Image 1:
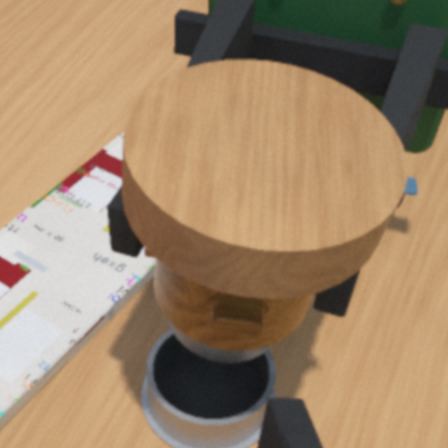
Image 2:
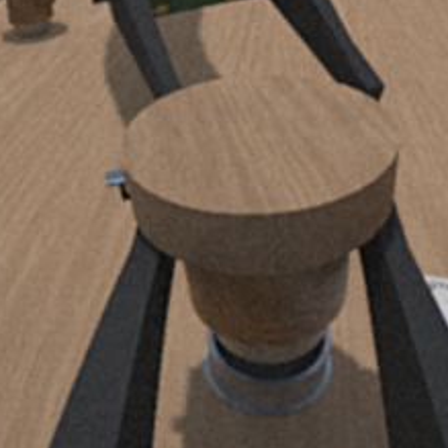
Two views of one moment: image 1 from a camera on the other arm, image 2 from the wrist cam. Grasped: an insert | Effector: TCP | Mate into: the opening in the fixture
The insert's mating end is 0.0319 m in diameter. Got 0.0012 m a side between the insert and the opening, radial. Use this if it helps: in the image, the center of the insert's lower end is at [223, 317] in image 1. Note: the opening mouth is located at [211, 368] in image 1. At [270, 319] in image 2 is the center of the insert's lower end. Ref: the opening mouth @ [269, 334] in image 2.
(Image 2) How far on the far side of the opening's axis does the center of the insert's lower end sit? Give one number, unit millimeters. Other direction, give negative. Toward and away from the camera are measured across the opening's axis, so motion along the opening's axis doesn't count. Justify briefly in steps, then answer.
Image 2: lower end at [270, 319], opening at [269, 334]
Image 1: lower end at [223, 317], opening at [211, 368]
Let g be the gap along the axis, d the offset away from image 2's camera, and s the offset to the right in image 2
s ≈ 0.1 mm
In image 2 it looks 4.3 mm out along the axis: 0.62 g + 0.79 d = 4.3
In image 1 it looks 14.7 mm out along the axis: 0.57 g - 0.77 d + 0.28 s = 14.7
Solving: g = 16.1 mm, d = -7.2 mm
Final answer: -7.2

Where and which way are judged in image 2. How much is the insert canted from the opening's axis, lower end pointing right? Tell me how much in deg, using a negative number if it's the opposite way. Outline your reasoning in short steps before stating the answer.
Lower end at [270, 319]
50 mm back along its center line: [261, 165]
If it were straight, that would be at [282, 168]
The difference has a component of 21.0 px left
At about 4.64 px/mm, that's 21.0 / 4.64 = 4.5 mm
Its top leans asin(4.5 / 50) = 5° that way, so its lower end points right
Final answer: 5

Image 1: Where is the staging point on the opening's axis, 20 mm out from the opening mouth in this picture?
[214, 326]

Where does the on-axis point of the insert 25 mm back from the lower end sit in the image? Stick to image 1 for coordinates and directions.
[238, 256]

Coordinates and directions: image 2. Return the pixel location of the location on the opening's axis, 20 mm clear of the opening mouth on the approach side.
[272, 290]

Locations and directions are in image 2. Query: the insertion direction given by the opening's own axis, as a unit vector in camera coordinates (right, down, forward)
[-0.09, 0.85, 0.51]

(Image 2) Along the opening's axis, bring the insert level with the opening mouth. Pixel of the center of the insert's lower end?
[268, 352]

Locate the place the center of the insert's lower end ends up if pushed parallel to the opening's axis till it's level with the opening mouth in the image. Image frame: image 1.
[220, 350]
